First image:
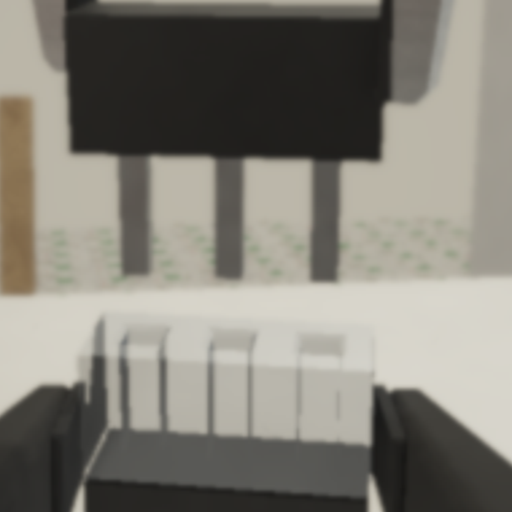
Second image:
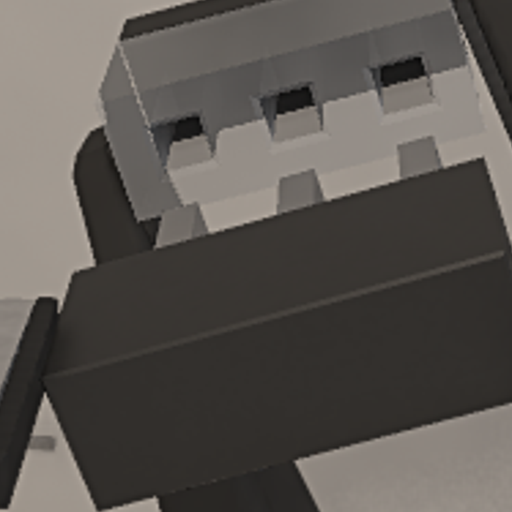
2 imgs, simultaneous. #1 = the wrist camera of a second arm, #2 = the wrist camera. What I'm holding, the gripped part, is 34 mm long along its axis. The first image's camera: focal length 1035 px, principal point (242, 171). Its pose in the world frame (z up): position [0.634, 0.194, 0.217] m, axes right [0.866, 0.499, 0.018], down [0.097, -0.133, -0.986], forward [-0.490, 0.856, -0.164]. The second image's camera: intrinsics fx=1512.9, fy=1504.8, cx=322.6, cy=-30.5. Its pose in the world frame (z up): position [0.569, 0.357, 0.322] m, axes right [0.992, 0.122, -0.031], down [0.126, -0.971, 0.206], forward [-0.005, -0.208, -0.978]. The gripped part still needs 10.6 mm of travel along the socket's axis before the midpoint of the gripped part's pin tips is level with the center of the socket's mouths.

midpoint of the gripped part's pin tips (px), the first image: (230, 274)
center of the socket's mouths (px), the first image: (230, 339)
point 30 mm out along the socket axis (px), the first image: (229, 120)
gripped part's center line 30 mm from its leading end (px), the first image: (229, 40)
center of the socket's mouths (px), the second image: (290, 117)
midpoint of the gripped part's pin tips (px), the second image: (302, 189)
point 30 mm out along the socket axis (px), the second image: (282, 260)
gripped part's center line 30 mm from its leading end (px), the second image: (295, 360)
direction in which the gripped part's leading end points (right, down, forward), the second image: [0.00, -0.31, 0.95]
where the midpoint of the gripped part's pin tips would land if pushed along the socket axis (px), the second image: (304, 144)
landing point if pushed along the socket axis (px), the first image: (230, 350)
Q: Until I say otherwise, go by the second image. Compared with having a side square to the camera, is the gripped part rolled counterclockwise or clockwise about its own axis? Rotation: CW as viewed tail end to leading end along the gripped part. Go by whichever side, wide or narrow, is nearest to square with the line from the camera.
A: counterclockwise
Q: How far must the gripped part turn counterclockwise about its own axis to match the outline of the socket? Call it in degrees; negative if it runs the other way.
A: -1.4
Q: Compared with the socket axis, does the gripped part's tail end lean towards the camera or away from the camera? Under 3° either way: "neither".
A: neither
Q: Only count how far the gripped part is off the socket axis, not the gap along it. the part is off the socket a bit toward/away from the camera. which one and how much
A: away, 3 mm
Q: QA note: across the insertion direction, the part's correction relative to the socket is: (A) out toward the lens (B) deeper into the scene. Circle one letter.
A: A
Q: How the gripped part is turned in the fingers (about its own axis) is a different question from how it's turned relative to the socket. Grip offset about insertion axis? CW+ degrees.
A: -19.8°
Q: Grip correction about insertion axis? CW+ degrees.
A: +19.8°
